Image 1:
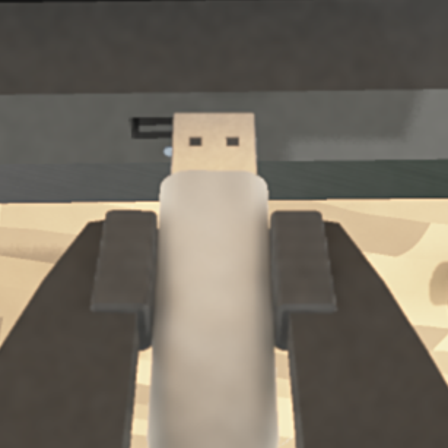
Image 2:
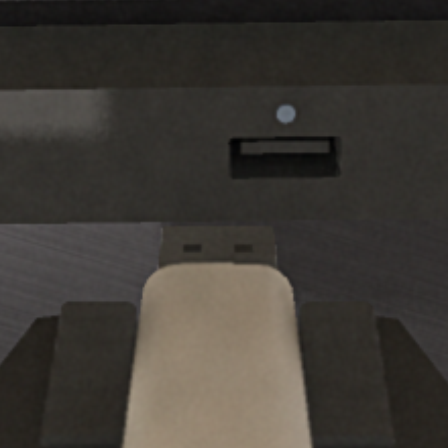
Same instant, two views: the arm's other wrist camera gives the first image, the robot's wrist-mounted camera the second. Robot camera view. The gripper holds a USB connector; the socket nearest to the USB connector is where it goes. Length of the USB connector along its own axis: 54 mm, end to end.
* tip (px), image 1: (214,122)
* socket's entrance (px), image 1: (168,127)
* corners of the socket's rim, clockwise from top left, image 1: (128,117), (206,116), (207,138), (131,139)
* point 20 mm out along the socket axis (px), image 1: (163,227)
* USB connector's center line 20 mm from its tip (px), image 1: (213,233)
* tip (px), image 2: (217,244)
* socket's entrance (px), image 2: (285,157)
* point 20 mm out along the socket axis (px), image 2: (295,241)
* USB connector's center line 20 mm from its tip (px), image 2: (217,336)
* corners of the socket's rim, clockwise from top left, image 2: (228,137), (342,136), (341,177), (229,178)
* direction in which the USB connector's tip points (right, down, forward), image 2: [0.00, -0.41, 0.91]
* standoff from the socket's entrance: 6 mm
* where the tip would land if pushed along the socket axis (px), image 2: (218,218)
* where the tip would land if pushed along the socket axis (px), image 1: (214,93)
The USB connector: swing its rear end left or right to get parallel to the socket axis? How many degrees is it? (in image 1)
0°
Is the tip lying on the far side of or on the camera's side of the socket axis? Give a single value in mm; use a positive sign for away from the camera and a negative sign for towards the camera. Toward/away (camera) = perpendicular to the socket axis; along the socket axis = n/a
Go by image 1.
-8
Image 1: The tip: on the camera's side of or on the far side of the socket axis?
camera's side
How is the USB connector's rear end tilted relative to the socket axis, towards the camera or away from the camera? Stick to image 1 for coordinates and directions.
away
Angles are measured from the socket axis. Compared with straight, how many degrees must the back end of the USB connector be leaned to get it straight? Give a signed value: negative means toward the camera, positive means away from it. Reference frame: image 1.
-2°
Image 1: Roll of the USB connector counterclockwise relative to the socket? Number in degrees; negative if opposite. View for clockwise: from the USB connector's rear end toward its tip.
-1
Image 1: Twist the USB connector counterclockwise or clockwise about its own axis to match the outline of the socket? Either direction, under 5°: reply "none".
none
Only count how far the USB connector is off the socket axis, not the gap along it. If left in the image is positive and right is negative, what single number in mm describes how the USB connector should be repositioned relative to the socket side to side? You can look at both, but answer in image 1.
+7 mm
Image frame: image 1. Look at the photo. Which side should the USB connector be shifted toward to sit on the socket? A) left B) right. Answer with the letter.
A
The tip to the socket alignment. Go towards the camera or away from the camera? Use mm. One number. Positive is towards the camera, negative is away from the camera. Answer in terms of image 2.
7
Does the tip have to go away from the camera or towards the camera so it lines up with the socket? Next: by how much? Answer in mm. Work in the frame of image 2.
7 mm towards
